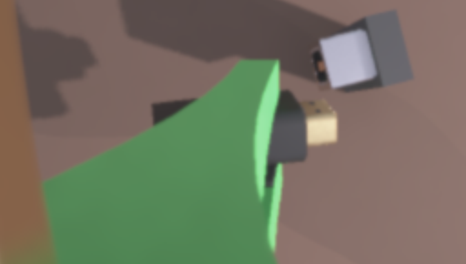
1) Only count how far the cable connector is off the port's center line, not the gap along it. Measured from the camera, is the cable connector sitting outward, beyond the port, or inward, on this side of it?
Inward

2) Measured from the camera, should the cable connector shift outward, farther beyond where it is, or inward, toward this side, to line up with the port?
Outward

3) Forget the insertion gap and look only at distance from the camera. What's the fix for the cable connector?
Move it away from the camera.

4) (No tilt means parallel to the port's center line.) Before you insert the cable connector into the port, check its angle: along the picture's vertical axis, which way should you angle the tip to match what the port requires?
Up

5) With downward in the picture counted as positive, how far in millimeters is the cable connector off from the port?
+12.9 mm

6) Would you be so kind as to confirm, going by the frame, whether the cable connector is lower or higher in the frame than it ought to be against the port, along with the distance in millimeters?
Lower, 12.9 mm
